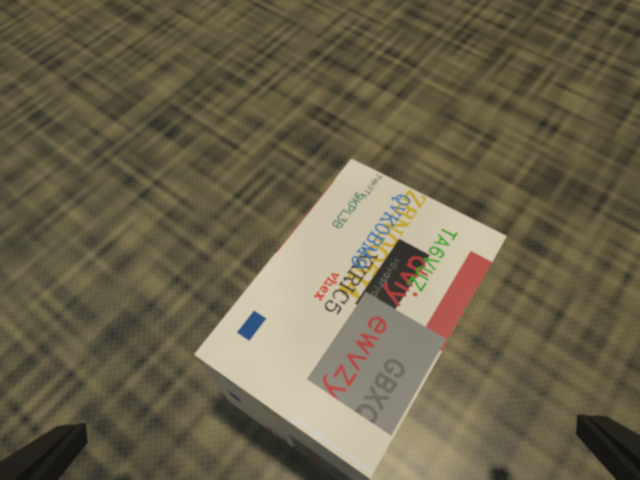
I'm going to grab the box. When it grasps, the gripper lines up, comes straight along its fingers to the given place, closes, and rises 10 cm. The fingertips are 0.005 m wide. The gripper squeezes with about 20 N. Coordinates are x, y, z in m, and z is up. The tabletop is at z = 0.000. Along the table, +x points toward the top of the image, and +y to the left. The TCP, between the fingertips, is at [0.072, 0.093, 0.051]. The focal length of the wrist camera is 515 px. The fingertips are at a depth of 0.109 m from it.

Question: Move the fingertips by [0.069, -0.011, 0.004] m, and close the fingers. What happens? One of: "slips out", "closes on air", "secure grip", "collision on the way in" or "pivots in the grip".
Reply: closes on air

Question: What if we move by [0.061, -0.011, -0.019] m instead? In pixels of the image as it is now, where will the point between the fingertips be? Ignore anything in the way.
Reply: [365, 229]

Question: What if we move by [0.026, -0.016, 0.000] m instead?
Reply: [398, 311]

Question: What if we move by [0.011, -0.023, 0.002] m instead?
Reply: [435, 372]

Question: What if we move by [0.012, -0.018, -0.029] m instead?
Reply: [398, 402]

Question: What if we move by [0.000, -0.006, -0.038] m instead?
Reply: [353, 453]

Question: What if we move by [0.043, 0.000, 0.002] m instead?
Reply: [328, 245]

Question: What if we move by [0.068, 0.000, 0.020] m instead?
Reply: [327, 119]

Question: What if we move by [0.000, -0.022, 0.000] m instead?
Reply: [432, 427]
